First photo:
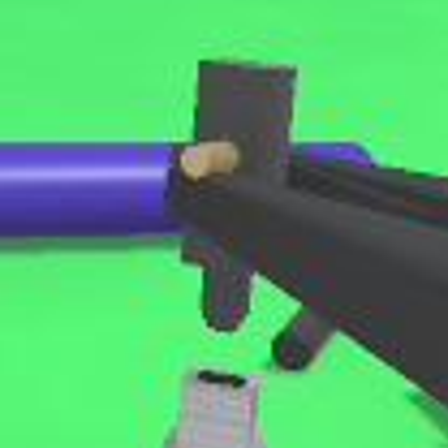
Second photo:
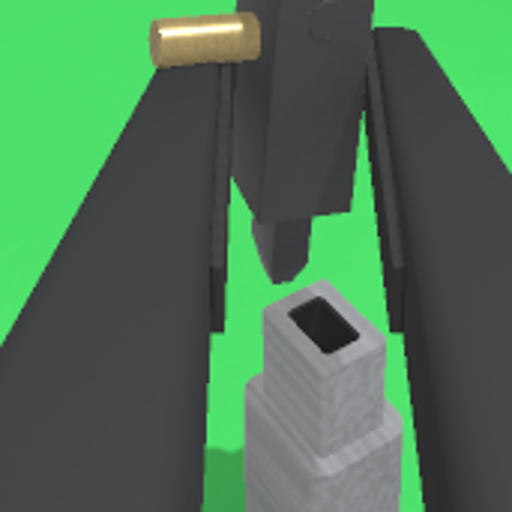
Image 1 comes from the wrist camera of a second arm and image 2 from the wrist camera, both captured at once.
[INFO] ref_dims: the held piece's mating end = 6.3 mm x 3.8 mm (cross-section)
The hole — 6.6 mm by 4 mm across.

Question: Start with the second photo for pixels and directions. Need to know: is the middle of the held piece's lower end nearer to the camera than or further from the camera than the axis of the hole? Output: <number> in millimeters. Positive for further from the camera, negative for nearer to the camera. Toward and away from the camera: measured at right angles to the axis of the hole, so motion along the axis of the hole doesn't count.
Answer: -4
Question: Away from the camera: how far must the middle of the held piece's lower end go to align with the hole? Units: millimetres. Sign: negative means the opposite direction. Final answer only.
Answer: 4
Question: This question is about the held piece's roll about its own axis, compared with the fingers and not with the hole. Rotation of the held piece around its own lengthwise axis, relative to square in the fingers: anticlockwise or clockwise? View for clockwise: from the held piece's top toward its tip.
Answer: Anticlockwise
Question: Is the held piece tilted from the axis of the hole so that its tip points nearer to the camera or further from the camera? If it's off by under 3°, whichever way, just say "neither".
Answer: Nearer
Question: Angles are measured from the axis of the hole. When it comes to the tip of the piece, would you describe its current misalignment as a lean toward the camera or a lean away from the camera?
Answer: Toward
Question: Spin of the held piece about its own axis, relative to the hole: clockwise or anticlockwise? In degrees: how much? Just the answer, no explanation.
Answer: Clockwise, 15°
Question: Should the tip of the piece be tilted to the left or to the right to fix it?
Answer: The tip should be tilted to the right.
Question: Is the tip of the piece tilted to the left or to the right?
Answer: The tip is tilted to the left.
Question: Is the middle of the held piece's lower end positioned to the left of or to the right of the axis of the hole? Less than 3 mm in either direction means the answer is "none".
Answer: Left
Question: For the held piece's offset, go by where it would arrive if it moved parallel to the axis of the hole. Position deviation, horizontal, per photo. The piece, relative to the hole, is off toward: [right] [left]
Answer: Left
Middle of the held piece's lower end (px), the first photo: (222, 330)
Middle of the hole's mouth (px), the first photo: (221, 378)
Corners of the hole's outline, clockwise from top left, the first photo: (203, 370), (245, 377), (240, 387), (197, 379)
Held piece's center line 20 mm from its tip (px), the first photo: (235, 193)
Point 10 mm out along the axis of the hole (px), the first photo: (227, 315)
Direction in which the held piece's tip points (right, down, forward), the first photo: [-0.10, 0.96, 0.25]
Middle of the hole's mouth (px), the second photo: (323, 324)
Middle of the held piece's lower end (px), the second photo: (276, 272)
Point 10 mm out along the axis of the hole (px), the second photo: (324, 244)
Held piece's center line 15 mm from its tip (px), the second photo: (290, 134)
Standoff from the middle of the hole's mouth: 10 mm
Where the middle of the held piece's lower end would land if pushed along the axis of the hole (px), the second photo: (276, 354)
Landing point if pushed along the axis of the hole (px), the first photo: (216, 394)
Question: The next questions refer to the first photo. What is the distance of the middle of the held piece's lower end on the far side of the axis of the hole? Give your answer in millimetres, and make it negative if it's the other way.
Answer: -6
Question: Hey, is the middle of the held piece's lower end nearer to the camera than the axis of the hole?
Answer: Yes
